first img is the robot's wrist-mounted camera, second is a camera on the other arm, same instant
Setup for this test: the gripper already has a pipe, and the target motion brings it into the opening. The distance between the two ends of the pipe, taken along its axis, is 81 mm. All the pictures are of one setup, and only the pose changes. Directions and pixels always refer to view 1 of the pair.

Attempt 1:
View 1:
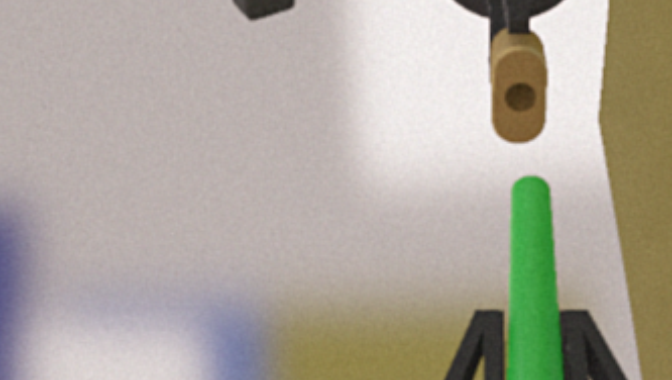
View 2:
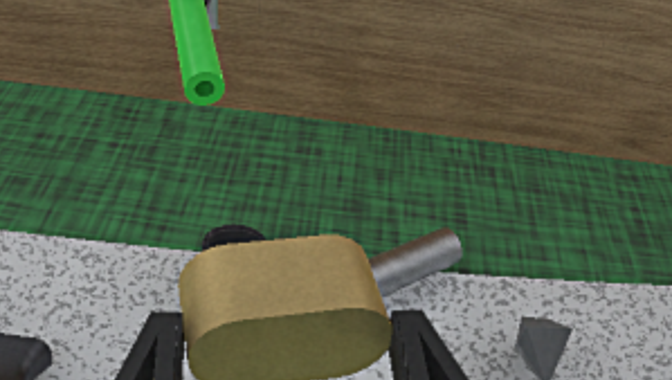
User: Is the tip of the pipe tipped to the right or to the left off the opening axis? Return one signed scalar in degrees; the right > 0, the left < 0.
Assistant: 2
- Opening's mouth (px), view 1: (520,97)
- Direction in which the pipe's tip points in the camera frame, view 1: [0.04, -0.48, 0.88]

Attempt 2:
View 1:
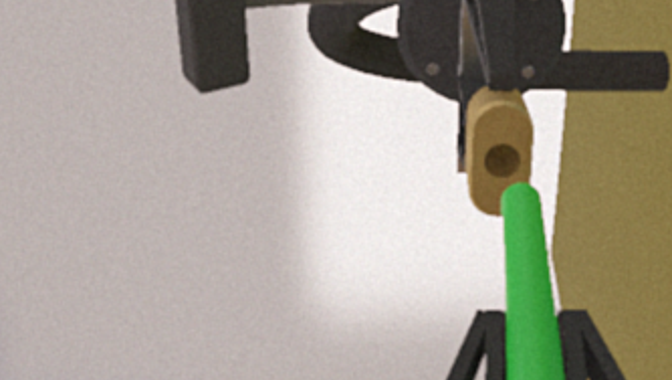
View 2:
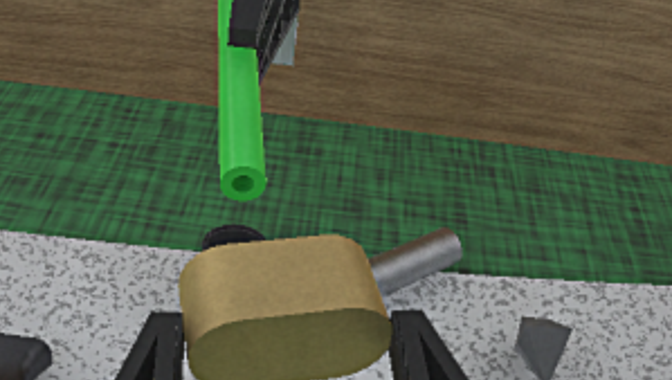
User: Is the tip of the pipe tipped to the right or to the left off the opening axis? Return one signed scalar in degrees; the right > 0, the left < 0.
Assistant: 4
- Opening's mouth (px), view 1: (502,161)
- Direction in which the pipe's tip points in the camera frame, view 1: [0.01, -0.43, 0.90]
